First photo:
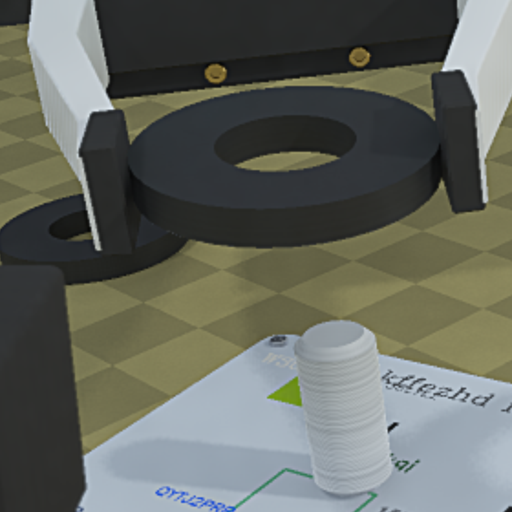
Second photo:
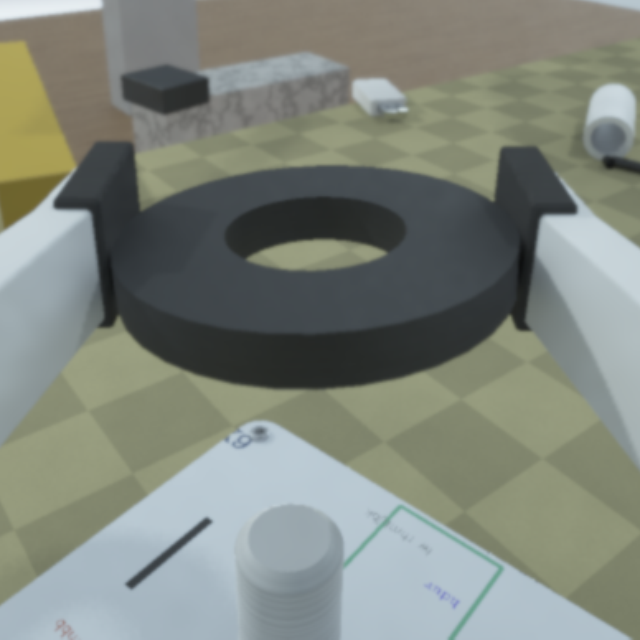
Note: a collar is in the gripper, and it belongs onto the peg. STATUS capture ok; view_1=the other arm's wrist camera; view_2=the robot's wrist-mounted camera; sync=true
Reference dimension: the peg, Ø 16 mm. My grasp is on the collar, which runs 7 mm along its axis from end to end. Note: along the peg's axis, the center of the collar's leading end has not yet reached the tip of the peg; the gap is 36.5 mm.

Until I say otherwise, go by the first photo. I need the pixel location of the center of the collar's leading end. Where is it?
[289, 179]
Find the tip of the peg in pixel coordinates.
[333, 334]
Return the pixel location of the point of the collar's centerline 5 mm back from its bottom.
[286, 153]
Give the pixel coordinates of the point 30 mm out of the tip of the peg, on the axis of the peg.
[312, 188]
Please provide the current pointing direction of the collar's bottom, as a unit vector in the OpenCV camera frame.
[0.02, 0.85, 0.52]
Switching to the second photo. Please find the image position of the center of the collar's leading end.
[317, 276]
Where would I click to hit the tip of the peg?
[289, 536]
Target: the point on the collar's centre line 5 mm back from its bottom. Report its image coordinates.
[316, 243]
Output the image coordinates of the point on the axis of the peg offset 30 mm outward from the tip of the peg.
[288, 367]
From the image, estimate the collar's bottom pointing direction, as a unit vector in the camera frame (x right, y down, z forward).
[0.03, 0.93, 0.36]
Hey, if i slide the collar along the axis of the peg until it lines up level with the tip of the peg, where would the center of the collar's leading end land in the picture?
[315, 475]
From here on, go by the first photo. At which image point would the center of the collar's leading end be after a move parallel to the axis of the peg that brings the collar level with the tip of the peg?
[316, 363]
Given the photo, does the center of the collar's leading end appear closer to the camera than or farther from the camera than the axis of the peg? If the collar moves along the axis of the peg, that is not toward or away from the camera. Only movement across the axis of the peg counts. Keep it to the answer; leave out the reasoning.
closer
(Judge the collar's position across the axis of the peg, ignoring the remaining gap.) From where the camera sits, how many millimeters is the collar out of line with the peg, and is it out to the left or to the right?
4 mm, to the left
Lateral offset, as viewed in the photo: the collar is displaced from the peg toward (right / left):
Left
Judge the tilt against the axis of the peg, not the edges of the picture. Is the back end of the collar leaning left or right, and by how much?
Right, 3°
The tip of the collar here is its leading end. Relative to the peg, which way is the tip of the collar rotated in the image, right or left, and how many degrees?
Left, 3 degrees
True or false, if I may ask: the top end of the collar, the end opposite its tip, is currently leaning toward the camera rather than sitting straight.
True
